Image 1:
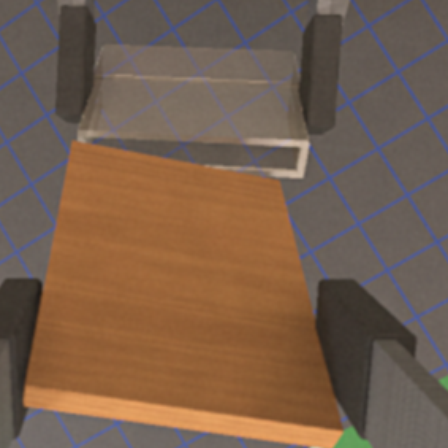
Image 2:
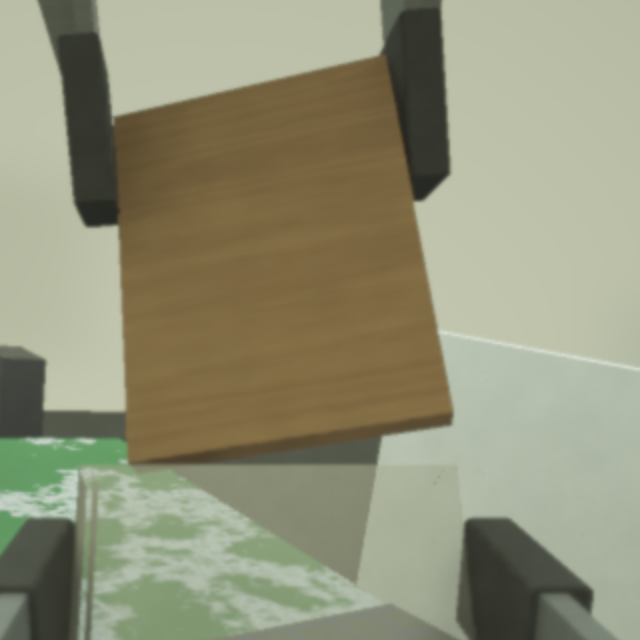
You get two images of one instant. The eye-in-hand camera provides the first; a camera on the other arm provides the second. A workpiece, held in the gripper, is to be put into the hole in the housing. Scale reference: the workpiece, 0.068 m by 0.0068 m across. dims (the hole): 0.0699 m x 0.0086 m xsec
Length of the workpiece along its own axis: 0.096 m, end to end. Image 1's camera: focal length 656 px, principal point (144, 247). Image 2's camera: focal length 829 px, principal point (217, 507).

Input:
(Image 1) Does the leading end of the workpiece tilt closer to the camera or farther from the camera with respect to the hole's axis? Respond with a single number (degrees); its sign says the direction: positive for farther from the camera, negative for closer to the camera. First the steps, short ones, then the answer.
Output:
Leading end at (175, 169)
50 mm back along its center line: (179, 273)
If it were straight, that would be at (165, 271)
The difference has a component of 1.2 px farther from the camera
At about 2.87 px/mm, that's 1.2 / 2.87 = 0.4 mm
Its rear end leans asin(0.4 / 50) = 0° that way
Final answer: 0
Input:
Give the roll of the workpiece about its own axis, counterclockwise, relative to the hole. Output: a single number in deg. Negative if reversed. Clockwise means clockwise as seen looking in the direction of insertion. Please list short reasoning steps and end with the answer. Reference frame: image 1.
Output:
Across its leading end, its midline runs from (70, 149) to (275, 188)
Matched to the hole, that would run from (70, 168) to (281, 170)
So it's rolled about 12° clockwise
Final answer: -12
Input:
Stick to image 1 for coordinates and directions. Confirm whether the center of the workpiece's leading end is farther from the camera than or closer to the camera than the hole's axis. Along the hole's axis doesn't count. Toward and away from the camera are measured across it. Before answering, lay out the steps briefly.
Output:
Image 1: leading end at (175, 169), hole at (191, 154)
Image 2: leading end at (287, 445), hole at (266, 478)
Let g be the gap along the axis, d the offset away from image 1's camera, and s the offset to the right in image 1
s ≈ -4.7 mm
In image 1 it looks 5.0 mm out along the axis: 0.51 g + 0.86 d + 0.02 s = 5.0
In image 2 it looks 6.8 mm out along the axis: 0.93 g - 0.37 d + 0.01 s = 6.8
Solving: g = 7.9 mm, d = 1.3 mm
Final answer: Farther
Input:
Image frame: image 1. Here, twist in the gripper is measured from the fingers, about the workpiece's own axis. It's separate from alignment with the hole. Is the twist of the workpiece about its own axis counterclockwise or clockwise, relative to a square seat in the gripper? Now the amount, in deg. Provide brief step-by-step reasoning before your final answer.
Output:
Across its leading end, its midline runs from (70, 149) to (275, 188)
Square in the fingers, that would run from (70, 167) to (280, 170)
So it's rolled about 12° clockwise
Final answer: 12° clockwise
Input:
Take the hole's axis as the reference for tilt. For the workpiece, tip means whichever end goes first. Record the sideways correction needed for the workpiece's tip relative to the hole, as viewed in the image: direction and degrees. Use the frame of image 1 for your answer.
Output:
Right, 4°
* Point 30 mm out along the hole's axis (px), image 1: (187, 207)
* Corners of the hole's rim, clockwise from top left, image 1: (85, 137), (300, 148), (296, 170), (86, 160)
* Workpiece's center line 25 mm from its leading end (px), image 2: (275, 341)
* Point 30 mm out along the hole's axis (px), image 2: (263, 349)
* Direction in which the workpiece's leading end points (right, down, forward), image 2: [0.07, 0.94, -0.35]
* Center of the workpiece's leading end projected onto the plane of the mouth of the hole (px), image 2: (288, 480)
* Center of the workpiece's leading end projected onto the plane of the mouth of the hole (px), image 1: (176, 156)
